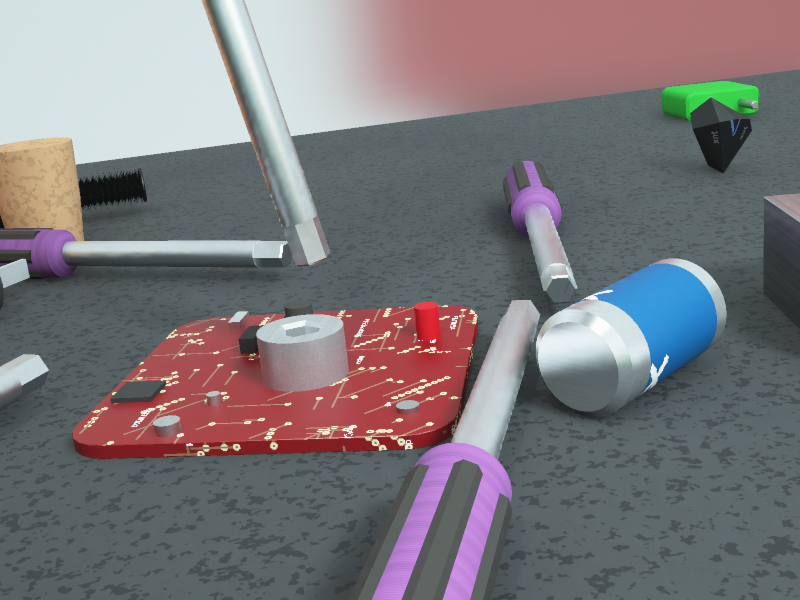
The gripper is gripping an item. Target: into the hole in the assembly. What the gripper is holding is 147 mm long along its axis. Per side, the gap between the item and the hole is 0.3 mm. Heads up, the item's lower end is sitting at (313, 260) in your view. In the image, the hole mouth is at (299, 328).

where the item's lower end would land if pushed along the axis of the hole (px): (321, 318)
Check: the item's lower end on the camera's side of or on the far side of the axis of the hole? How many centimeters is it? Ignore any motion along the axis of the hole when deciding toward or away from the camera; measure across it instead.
far side, 0.56 cm
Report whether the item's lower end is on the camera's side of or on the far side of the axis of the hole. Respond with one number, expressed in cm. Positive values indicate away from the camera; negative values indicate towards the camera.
0.56
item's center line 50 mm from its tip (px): (239, 47)
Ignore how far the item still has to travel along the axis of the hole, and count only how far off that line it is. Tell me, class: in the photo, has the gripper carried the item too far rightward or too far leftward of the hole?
It has carried it too far rightward.
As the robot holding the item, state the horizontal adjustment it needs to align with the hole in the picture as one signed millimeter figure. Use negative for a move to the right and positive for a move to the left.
+5.1 mm
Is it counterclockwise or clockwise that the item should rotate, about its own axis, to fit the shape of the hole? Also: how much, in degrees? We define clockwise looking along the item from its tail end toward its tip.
counterclockwise, 2°
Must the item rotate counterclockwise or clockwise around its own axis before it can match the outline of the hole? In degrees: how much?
counterclockwise, 2°
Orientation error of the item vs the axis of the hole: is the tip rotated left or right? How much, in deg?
right, 12°
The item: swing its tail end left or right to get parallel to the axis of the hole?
right
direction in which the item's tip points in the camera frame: [0.30, 0.91, 0.29]
